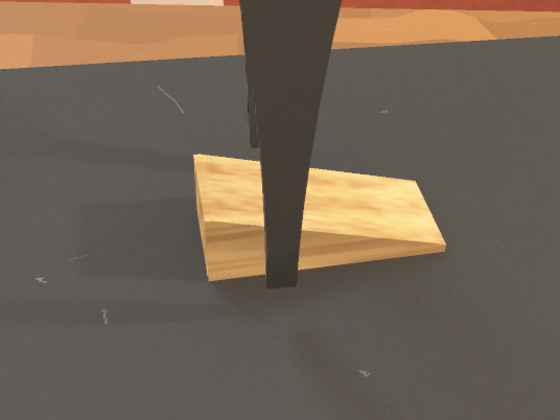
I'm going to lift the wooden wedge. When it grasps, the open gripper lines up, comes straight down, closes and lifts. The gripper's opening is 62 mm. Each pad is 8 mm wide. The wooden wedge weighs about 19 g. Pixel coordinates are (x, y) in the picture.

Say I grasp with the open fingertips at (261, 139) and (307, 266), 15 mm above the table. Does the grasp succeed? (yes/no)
yes
